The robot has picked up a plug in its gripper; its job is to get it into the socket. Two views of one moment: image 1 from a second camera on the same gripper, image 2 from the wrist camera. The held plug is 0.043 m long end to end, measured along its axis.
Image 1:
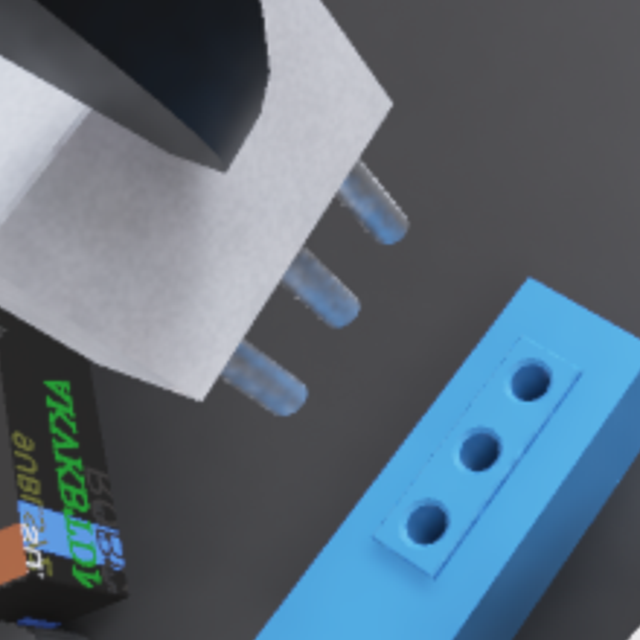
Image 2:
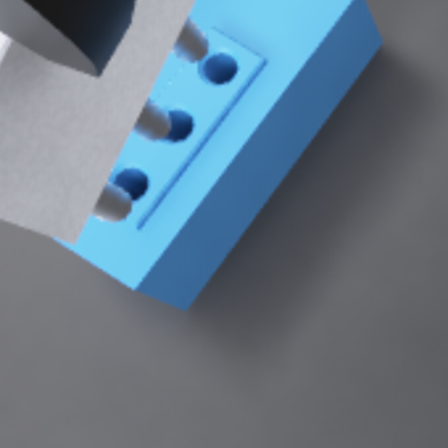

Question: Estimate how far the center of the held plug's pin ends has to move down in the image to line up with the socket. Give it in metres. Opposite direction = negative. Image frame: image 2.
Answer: -0.0100
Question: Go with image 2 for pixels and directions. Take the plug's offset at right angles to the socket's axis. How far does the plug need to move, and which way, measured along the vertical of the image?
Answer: 10.0 mm toward the top
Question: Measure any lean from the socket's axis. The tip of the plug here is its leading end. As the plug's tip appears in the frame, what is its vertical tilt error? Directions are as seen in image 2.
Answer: Tip tilted up
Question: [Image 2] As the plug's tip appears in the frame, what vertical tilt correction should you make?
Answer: Tip tilted down
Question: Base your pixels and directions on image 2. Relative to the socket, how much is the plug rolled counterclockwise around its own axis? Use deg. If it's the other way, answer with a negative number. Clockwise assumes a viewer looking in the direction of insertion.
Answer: 10.8
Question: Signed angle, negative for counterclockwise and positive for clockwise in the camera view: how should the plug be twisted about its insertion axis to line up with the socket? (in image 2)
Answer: 10.8°
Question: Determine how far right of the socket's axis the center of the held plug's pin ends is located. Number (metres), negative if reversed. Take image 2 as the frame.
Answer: 0.0087
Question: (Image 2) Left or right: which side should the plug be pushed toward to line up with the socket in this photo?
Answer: left
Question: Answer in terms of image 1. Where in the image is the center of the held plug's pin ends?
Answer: (340, 310)
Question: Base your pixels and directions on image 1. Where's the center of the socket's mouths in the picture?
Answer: (477, 450)
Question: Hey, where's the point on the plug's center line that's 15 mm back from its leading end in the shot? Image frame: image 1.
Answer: (266, 241)
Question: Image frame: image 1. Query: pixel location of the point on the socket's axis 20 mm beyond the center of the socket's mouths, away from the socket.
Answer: (419, 402)
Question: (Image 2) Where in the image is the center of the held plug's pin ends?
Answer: (153, 124)
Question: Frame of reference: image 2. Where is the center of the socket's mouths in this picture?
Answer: (174, 123)
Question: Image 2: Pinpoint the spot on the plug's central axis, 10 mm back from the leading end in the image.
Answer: (121, 100)
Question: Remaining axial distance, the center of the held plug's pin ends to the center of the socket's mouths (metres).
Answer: 0.0253 m
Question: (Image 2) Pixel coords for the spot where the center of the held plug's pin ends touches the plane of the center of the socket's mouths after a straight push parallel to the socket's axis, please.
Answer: (223, 182)
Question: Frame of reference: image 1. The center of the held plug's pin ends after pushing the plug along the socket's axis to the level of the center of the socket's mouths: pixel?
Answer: (425, 384)
